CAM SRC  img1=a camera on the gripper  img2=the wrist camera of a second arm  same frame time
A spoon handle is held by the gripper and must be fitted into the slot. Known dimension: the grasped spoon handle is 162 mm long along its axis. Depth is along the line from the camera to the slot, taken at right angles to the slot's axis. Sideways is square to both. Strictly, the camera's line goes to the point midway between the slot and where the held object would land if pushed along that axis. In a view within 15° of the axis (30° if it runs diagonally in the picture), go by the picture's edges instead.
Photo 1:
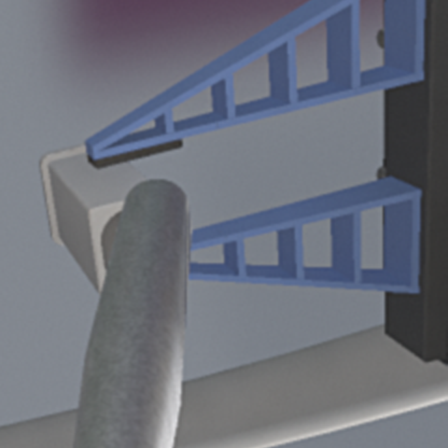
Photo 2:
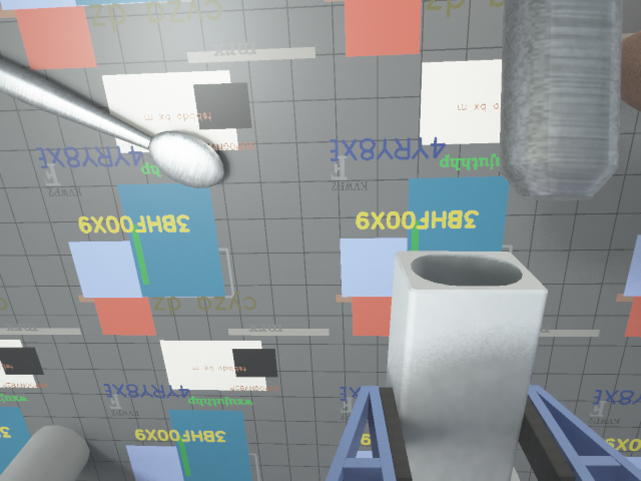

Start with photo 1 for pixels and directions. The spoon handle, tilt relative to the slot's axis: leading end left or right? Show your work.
Leading end at [158, 212]
50 mm back along its center line: [138, 342]
If it were straight, that would be at [284, 329]
The difference has a component of 132.2 px left
At about 7.23 px/mm, that's 132.2 / 7.23 = 18.3 mm
Its back end leans asin(18.3 / 50) = 21° that way, so its leading end points right
So: right

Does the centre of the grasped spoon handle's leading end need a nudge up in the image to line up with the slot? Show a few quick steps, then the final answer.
Leading end at [158, 212], slot at [132, 247]
Gap along the axis ≈ 12.1 mm
Pushed straight in, it lands at [137, 193]
Its miss has a component of 54.3 px up in the image
Scale that way ≈ 4.84 px/mm
Offset = 54.3 / 4.84 = 11.2 mm
So: no

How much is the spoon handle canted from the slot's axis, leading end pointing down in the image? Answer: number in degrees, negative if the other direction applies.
-4

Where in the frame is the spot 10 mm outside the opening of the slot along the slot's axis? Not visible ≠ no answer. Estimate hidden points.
[149, 265]

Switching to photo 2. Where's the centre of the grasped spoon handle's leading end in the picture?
[556, 198]

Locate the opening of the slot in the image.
[465, 268]

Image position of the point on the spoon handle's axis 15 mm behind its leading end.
[558, 93]

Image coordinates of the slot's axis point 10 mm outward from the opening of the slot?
[473, 207]

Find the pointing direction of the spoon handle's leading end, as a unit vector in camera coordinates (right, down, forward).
[-0.03, 1.00, 0.00]

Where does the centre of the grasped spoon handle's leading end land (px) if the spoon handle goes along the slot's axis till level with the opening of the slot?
[541, 274]

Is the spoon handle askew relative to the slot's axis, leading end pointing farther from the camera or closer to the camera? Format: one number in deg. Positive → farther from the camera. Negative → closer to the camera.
-21

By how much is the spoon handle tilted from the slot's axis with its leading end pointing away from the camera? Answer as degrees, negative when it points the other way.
-21
